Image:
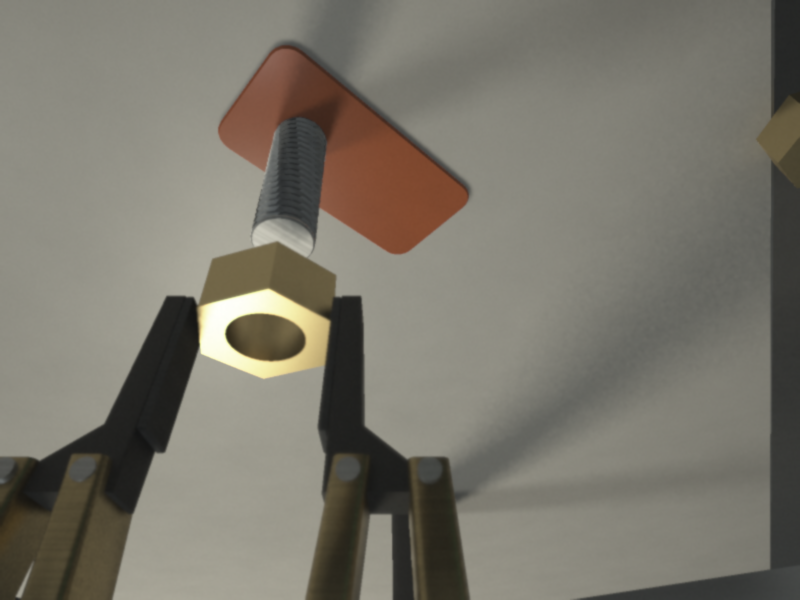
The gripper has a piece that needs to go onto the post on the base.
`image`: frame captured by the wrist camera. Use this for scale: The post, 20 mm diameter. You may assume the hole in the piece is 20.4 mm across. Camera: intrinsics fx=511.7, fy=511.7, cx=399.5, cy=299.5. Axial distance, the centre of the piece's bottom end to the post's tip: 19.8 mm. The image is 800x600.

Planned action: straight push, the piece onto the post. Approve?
Yes. It's lined up and straight, so push it straight on.
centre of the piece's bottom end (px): [274, 289]
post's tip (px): [282, 242]
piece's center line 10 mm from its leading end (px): [269, 317]
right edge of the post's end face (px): [312, 248]
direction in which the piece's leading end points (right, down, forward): [-0.04, -0.74, 0.67]
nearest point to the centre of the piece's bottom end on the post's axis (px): [274, 289]
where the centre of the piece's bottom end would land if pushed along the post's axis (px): [282, 242]
